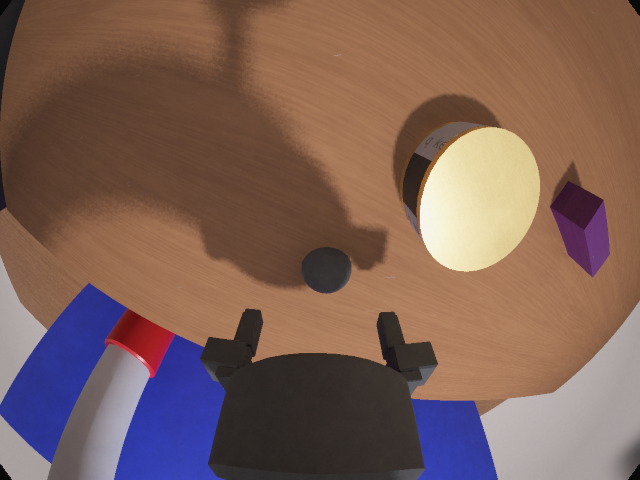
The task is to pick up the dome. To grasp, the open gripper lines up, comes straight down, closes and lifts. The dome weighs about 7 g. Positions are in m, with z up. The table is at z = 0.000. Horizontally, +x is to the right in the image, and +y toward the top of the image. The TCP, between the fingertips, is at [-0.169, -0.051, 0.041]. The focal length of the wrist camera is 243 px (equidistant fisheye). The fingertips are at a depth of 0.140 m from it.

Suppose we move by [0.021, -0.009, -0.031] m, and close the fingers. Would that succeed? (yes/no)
no

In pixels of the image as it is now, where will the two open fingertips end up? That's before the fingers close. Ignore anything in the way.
[301, 294] and [396, 295]

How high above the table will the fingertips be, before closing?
0.010 m

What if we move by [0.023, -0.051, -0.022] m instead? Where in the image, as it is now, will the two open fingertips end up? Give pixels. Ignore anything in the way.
[305, 339] and [390, 338]

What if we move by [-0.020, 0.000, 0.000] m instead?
[232, 314] and [345, 319]
